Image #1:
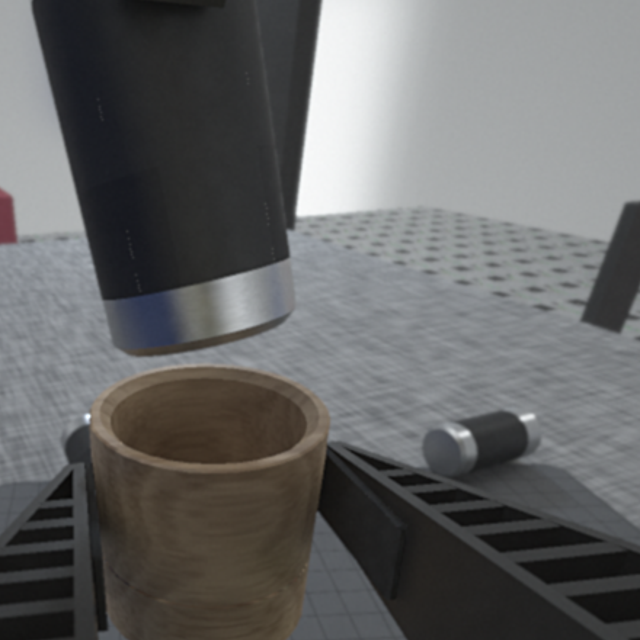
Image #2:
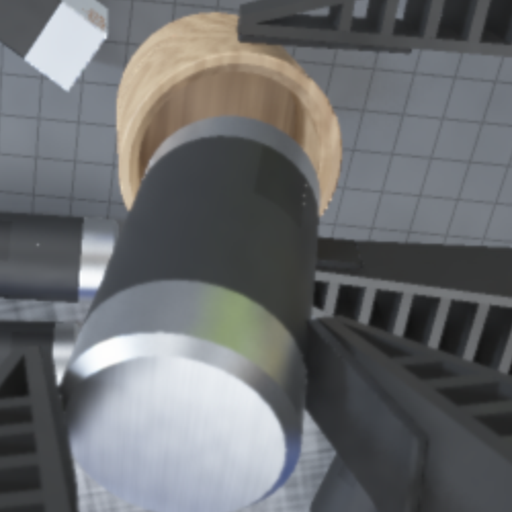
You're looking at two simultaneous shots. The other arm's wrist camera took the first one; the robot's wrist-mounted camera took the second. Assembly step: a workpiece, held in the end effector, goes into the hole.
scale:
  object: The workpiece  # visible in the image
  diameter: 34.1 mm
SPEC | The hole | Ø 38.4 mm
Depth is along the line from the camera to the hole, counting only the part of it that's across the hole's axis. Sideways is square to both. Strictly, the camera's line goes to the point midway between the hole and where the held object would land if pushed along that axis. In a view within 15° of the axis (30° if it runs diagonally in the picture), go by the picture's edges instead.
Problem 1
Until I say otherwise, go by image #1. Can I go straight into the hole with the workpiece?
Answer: No. Tilt the workpiece's back end 12.3° right and 10.3° closer to the camera, pivoting on its leading end. Then push it straight in.
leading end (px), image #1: (204, 334)
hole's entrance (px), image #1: (207, 408)
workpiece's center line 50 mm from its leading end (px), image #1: (145, 23)
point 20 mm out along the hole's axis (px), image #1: (210, 307)
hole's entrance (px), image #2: (229, 167)
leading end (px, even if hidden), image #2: (230, 194)
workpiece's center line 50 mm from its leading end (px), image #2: (192, 354)
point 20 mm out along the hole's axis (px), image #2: (243, 201)
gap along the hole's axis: 14.5 mm
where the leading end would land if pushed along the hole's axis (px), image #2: (221, 170)
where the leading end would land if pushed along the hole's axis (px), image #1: (202, 404)
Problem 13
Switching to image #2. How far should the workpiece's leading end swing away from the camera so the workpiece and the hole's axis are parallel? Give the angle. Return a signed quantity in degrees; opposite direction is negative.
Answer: 3.3
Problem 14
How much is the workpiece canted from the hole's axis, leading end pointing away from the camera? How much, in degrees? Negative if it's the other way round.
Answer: -3.3
